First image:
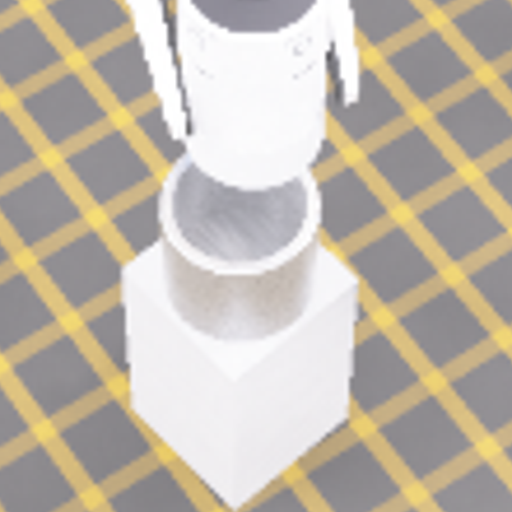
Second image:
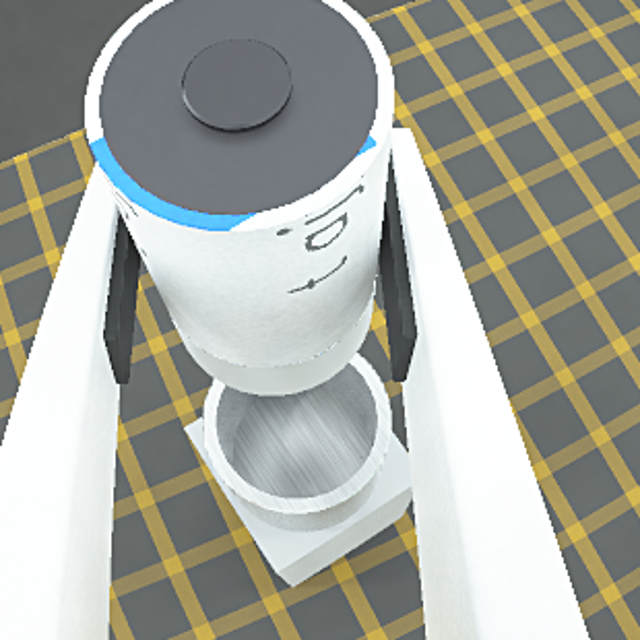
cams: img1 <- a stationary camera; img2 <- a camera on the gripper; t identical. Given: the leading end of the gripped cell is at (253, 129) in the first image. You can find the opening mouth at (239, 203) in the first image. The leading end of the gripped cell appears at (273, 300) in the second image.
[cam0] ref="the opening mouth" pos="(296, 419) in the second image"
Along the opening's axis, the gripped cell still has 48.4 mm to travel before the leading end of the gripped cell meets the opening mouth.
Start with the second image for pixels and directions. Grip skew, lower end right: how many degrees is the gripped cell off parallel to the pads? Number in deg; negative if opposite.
4

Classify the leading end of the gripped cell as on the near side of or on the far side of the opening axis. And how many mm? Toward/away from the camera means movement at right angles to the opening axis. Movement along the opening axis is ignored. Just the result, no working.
far side, 9 mm

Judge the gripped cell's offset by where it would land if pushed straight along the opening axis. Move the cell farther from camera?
No
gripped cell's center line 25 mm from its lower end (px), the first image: (253, 70)
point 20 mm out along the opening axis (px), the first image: (239, 162)
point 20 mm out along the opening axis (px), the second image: (291, 395)
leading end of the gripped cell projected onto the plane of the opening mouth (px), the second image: (288, 381)
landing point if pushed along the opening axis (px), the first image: (252, 231)
